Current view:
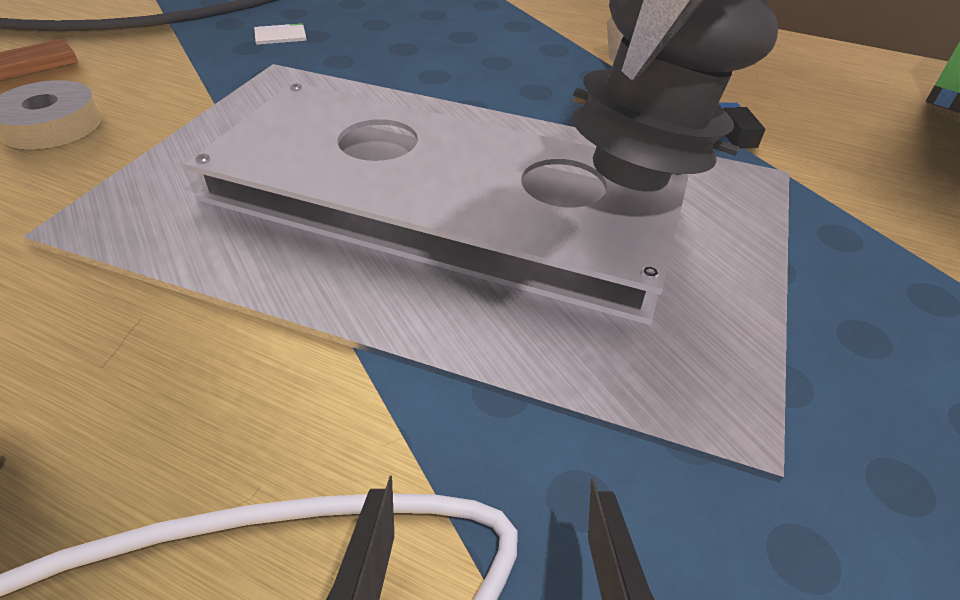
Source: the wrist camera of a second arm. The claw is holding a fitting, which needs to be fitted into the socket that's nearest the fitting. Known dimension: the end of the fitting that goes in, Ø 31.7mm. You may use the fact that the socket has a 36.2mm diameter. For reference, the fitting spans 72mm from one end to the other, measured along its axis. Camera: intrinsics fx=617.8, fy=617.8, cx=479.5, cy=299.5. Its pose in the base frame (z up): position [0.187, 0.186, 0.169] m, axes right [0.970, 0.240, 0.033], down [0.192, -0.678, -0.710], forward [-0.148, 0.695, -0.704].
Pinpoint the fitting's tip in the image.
[629, 171]
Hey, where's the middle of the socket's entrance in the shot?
[563, 182]
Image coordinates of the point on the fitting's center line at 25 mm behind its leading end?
[652, 113]
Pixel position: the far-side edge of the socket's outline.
[569, 159]
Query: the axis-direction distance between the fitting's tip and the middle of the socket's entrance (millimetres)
10.3 mm
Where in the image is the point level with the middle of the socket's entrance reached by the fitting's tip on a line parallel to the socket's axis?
[624, 193]
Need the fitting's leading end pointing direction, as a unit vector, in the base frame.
[-0.15, -0.13, -0.98]
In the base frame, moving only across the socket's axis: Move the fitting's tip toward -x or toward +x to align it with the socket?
-x
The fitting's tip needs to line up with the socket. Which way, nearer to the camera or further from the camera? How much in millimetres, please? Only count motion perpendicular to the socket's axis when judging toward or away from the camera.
further, 1.0 mm
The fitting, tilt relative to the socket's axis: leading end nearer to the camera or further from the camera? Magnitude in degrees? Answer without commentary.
nearer, 7.8 deg
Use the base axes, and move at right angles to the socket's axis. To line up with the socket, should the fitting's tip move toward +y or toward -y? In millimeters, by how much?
+y, 0.9 mm
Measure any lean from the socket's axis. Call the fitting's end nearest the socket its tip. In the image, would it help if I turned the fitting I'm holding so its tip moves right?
Yes
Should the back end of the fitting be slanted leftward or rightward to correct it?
It should be slanted leftward.
